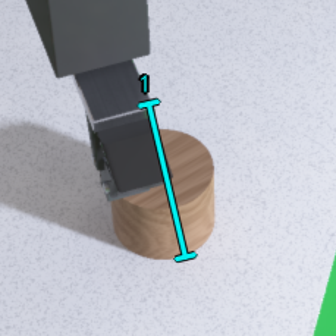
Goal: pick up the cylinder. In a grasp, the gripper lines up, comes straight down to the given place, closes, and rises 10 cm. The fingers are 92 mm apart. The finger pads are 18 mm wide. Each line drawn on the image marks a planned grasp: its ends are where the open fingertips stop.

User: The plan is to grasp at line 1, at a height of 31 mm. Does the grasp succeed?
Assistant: Yes.
